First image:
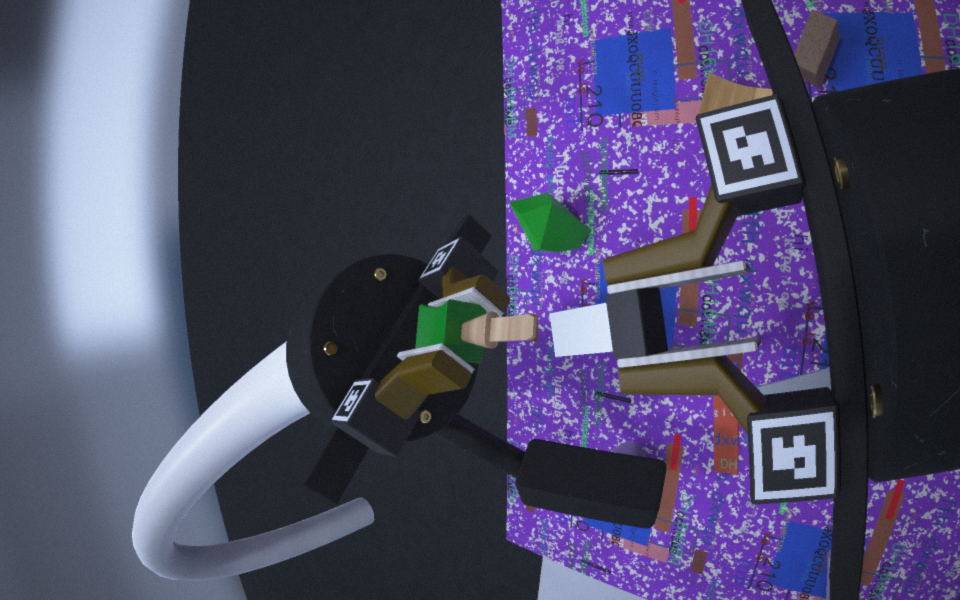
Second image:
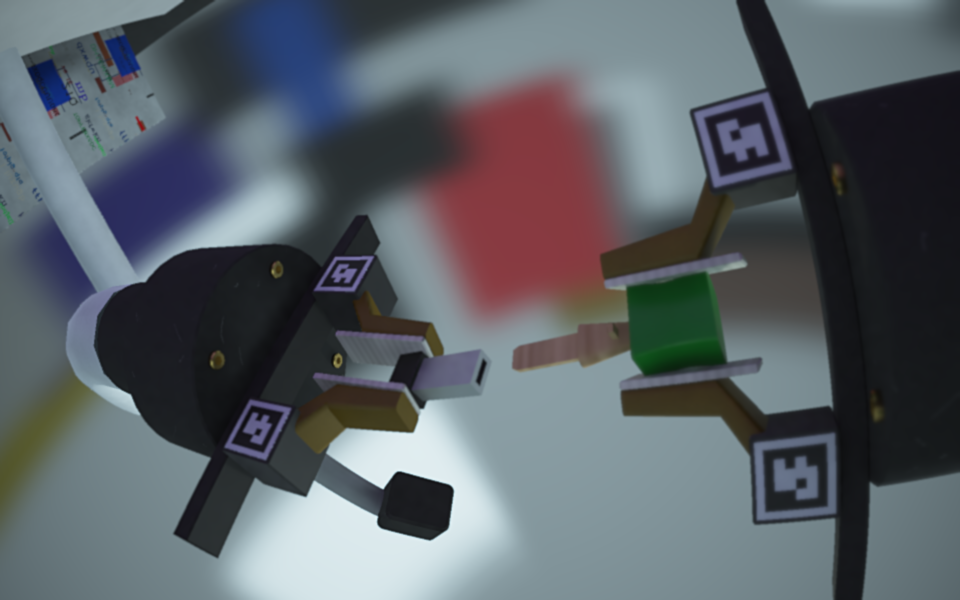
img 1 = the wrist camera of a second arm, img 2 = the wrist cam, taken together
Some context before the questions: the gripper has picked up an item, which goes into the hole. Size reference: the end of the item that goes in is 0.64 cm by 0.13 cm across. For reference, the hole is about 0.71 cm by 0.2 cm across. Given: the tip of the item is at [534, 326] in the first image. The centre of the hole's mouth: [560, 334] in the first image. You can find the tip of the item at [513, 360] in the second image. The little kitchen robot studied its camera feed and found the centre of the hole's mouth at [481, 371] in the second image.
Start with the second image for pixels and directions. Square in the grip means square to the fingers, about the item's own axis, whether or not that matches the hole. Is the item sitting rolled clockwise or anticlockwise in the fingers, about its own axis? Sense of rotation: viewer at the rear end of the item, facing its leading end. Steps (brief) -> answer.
Across its leading end, its midline runs from [512, 369] to [514, 351]
Square in the fingers, that would run from [515, 370] to [511, 350]
So it's rolled about 29° clockwise
So: clockwise
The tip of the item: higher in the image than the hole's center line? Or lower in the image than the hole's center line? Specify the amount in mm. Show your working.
Leading end at [513, 360], hole at [481, 371]
Gap along the axis ≈ 8.0 mm
Pushed straight in, it lands at [485, 364]
Its miss has a component of 6.9 px toward the top of the picture
Scale that way ≈ 4.15 px/mm
Offset = 6.9 / 4.15 = 1.7 mm
So: 1.7 mm higher
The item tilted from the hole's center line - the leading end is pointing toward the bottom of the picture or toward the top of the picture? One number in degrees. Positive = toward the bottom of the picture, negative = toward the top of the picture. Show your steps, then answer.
Leading end at [513, 360]
30 mm back along its center line: [637, 334]
If it were straight, that would be at [636, 339]
The difference has a component of 5.6 px toward the top of the picture
At about 4.81 px/mm, that's 5.6 / 4.81 = 1.2 mm
Its rear end leans asin(1.2 / 30) = 2° that way, so its leading end points toward the bottom of the picture
So: 2
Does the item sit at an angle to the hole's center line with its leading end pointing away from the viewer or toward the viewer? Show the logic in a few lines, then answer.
If it were straight, the item would be seen about 59° from end-on
It's seen about 62° from end-on
Its rear end leans 62 - 59 = 3° away from the viewer, so its leading end points toward the viewer
So: toward
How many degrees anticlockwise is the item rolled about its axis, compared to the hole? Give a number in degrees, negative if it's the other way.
12
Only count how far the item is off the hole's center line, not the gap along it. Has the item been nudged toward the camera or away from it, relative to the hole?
Away from it
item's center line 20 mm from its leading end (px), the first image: [486, 330]
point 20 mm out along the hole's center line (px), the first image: [507, 341]
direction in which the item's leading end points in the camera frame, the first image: [0.59, -0.09, -0.81]
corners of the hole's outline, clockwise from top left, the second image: [482, 357], [487, 362], [479, 386], [475, 381]
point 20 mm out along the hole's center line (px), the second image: [556, 360]
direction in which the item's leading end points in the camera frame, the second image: [-0.83, 0.23, 0.51]
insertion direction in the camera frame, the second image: [-0.82, 0.19, 0.54]
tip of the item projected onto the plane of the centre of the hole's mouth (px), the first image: [557, 323]
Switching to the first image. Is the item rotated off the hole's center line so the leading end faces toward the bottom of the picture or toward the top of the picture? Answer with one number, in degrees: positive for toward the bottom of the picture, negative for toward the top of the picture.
3
